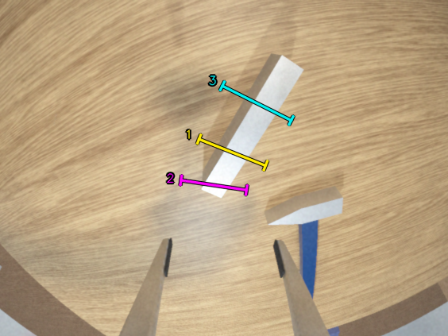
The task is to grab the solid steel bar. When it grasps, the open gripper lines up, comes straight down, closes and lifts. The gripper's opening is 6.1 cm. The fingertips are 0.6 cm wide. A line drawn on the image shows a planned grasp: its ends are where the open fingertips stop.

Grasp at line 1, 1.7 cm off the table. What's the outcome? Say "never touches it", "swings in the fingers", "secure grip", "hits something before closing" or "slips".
secure grip
